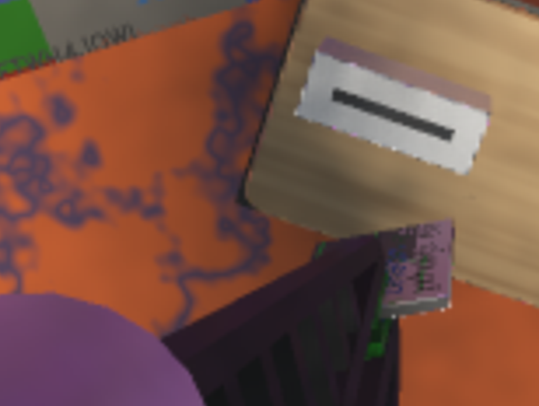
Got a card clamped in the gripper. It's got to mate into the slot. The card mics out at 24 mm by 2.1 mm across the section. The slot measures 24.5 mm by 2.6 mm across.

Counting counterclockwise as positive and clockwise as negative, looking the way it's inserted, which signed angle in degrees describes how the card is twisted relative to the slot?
31.1°

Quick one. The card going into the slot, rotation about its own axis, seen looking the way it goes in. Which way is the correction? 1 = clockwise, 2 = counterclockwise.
1

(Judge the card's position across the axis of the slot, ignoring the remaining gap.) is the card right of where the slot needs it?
yes

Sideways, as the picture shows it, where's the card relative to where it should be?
Too far right

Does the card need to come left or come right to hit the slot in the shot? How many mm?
Left, 4.8 mm

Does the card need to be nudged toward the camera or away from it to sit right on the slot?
Toward it
